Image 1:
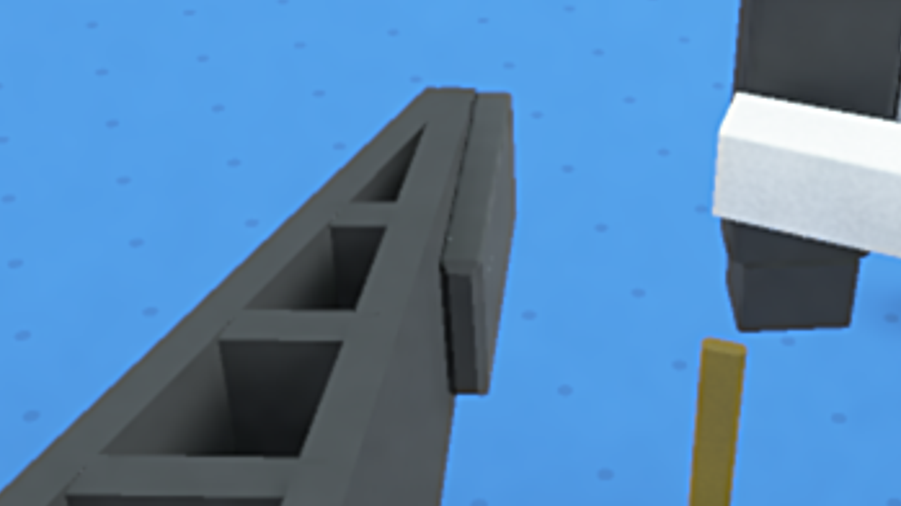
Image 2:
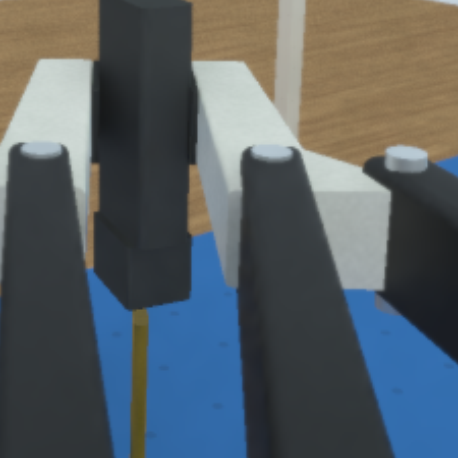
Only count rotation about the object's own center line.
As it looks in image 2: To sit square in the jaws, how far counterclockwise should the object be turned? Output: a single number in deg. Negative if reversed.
-22
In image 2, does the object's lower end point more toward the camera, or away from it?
Away
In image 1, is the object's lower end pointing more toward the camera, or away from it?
Away
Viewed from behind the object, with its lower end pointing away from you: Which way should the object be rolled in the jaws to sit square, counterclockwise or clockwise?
Clockwise
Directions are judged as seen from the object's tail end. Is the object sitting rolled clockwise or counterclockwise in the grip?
Counterclockwise
